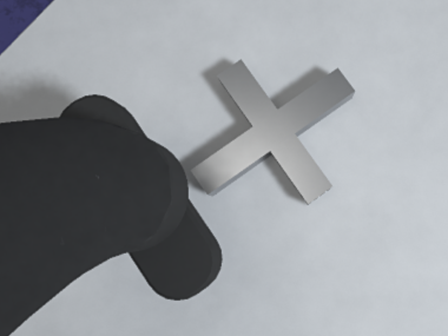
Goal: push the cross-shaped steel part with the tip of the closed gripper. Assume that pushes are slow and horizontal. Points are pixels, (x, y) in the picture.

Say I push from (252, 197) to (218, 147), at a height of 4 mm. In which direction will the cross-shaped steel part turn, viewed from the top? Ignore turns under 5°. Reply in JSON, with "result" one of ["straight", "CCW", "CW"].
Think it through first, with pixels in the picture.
In the picture, it goes mostly up.
The center of mass is at (274, 132).
The push's line passes left of the center of mass.
Pushing up, left of the center of mass, turns it clockwise.
Answer: {"result": "CW"}
